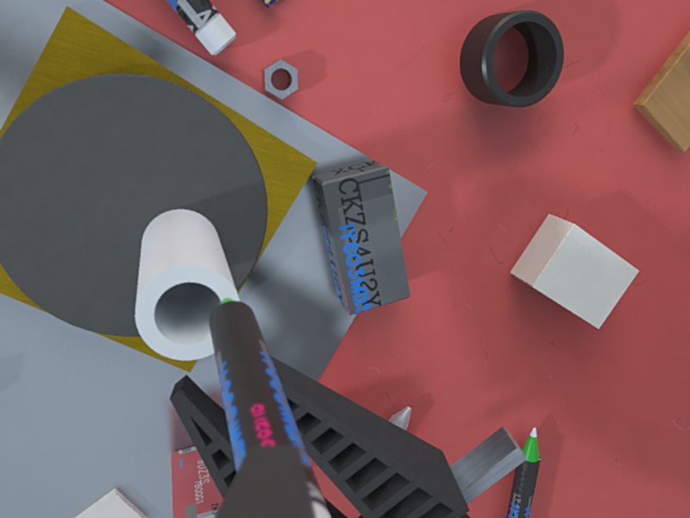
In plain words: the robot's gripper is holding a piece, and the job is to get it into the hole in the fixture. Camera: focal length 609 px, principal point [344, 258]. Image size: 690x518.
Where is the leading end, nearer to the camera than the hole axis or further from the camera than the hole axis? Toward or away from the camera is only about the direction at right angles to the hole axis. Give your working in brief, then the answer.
Leading end at [225, 298], hole at [189, 313]
Gap along the axis ≈ 2.1 mm
Pushed straight in, it lands at [225, 295]
Its miss has a component of 10.9 px nearer to the camera
Scale that way ≈ 3.21 px/mm
Offset = 10.9 / 3.21 = 3.4 mm
Answer: Nearer

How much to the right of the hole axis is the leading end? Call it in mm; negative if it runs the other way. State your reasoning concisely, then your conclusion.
Leading end at [225, 298], hole at [189, 313]
Gap along the axis ≈ 2.1 mm
Pushed straight in, it lands at [225, 295]
Its miss has a component of 38.8 px to the right
Scale that way ≈ 3.55 px/mm
Offset = 38.8 / 3.55 = 10.9 mm
Answer: 10.9

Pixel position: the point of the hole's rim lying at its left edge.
[154, 320]

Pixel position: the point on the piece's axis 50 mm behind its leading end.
[249, 382]

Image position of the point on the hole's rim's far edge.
[195, 343]

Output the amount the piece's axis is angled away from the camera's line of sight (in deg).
22°

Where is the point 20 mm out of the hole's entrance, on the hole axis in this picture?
[192, 343]

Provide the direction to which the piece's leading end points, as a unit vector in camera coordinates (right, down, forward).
[-0.28, -0.30, 0.91]
